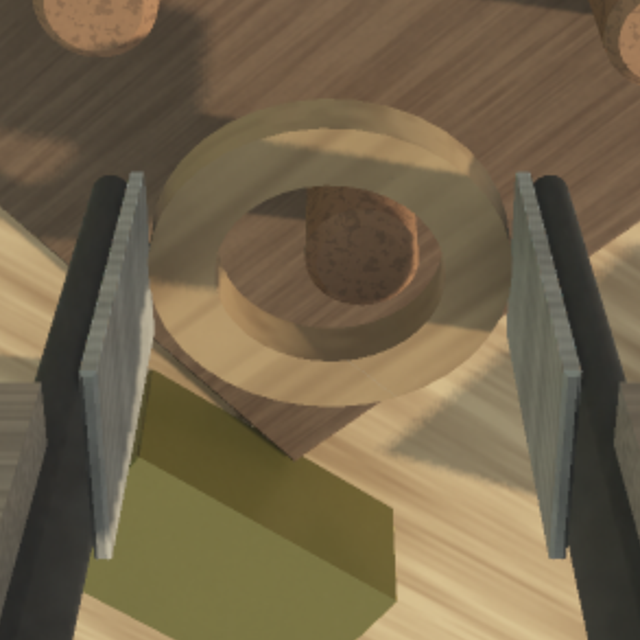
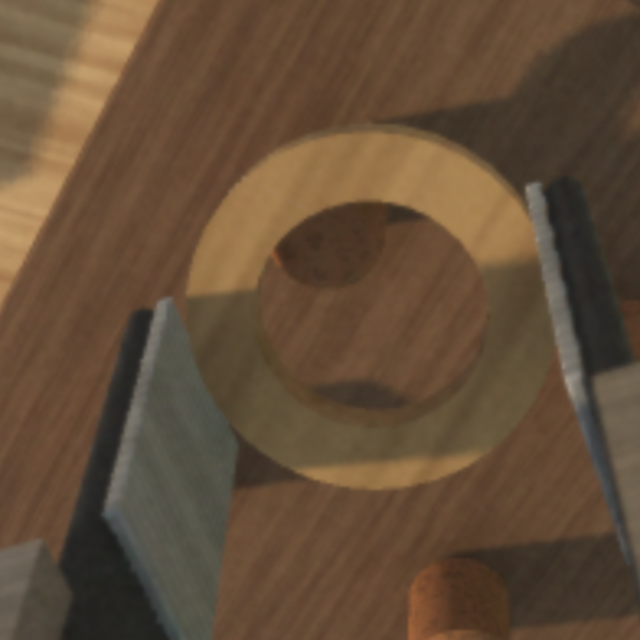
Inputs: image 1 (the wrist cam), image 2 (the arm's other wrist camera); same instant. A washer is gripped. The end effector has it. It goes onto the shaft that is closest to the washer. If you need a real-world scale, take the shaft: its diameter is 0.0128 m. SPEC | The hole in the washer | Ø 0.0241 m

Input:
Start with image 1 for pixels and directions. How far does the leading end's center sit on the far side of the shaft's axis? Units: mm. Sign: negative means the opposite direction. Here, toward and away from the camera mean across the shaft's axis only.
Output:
-6.3

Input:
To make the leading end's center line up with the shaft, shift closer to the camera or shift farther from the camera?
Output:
Farther

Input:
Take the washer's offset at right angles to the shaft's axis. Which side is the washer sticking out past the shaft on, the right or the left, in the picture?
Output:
left

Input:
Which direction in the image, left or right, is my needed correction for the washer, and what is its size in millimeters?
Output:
Right, 3.4 mm

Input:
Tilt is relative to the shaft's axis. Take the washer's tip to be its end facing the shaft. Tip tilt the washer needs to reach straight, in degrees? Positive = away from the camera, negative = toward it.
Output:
+7.4°

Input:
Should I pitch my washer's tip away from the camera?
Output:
Yes.
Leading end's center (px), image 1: (330, 244)
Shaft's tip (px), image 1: (362, 264)
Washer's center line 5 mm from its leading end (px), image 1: (330, 275)
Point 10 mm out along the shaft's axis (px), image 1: (363, 315)
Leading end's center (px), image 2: (374, 301)
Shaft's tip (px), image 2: (325, 239)
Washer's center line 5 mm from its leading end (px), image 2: (370, 315)
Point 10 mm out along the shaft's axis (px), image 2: (320, 274)
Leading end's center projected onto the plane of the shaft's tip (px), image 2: (375, 280)
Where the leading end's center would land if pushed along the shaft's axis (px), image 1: (330, 216)

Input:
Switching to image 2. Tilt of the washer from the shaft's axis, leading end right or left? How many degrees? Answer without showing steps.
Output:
3.0 degrees right

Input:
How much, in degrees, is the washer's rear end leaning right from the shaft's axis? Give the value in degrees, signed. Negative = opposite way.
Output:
-3.0
